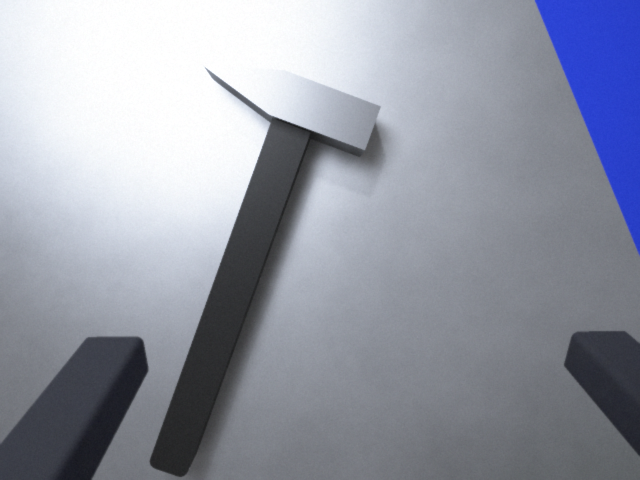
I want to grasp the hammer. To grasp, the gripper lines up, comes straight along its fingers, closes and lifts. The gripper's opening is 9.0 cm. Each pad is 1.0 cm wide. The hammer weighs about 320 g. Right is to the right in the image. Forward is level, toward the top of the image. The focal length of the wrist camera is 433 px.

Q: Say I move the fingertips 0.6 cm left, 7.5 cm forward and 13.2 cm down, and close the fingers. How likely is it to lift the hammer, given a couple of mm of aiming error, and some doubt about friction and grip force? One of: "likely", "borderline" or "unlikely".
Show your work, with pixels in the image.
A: Open fingertips: (230, 129) and (406, 129)
Their height above the table: 1.2 cm
Way in: clear.
The fingers overlap it by 1.3 cm from their tips.
Width at the pads: 5.4 cm
Once gripped, the pads press on it about 20° from head-on.
Weight: about 320 g
Center of mass: (295, 132)
The pads can hold that.
Answer: likely

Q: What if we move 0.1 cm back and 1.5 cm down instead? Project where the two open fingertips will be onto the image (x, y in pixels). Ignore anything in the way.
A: (171, 336) and (529, 332)

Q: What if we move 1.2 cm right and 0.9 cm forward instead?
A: (203, 307) and (617, 303)
